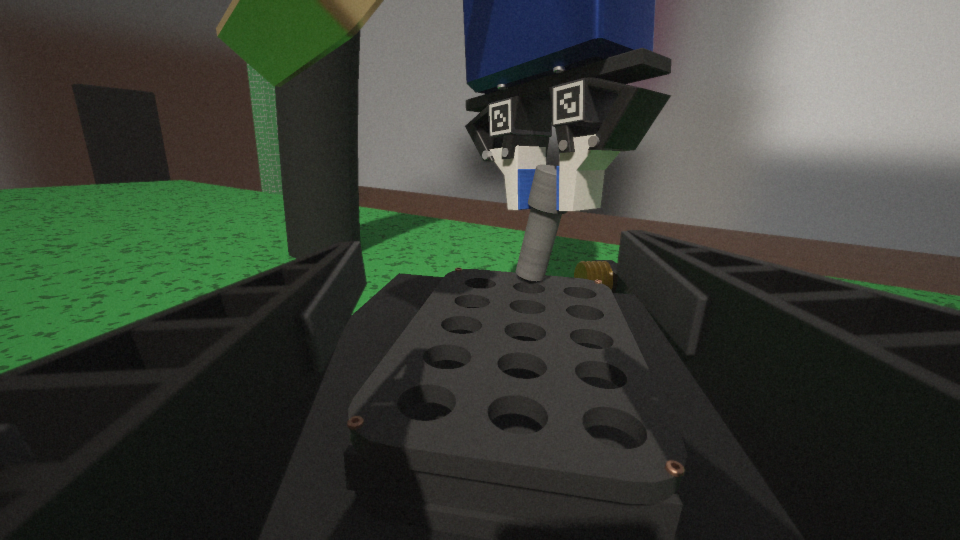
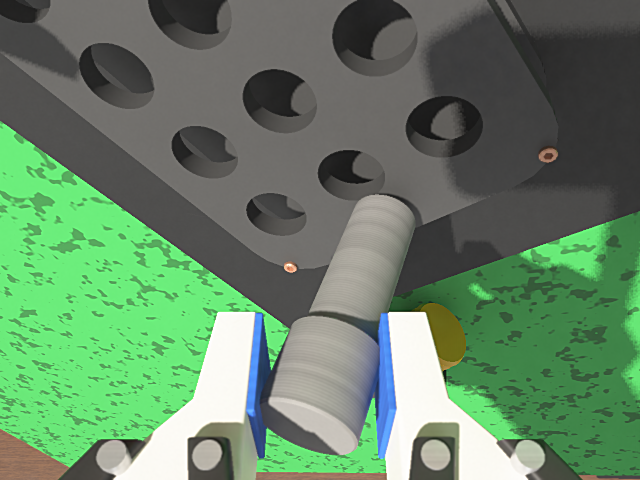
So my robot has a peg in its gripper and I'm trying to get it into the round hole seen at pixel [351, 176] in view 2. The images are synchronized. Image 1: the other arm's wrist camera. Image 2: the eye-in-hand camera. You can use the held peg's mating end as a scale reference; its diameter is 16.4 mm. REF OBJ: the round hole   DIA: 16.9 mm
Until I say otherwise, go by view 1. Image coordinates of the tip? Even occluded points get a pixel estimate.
[529, 276]

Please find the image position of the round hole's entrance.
[529, 287]

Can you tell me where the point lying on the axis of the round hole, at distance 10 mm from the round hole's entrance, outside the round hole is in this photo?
[530, 269]

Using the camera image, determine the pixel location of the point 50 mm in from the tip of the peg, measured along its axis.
[551, 190]

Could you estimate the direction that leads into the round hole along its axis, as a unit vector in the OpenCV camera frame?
[-0.05, 0.95, 0.30]

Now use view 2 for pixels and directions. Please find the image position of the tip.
[385, 214]

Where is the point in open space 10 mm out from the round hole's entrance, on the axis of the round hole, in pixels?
[347, 204]

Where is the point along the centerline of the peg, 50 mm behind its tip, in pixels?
[322, 382]

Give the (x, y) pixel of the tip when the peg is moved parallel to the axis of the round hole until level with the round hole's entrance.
[386, 210]

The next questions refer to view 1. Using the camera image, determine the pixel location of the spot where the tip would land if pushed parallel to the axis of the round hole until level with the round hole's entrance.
[529, 279]

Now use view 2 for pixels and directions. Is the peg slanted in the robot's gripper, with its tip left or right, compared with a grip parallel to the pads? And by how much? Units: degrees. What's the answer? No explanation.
right, 19°

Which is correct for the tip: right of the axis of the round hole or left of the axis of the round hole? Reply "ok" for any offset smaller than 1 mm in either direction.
right

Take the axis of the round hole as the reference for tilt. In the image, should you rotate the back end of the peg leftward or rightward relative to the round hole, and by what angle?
Rightward, 12°

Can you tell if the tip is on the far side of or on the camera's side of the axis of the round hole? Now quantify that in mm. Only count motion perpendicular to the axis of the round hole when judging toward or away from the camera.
far side, 10.6 mm

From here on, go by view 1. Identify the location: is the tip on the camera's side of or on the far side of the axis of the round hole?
far side

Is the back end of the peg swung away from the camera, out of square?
No
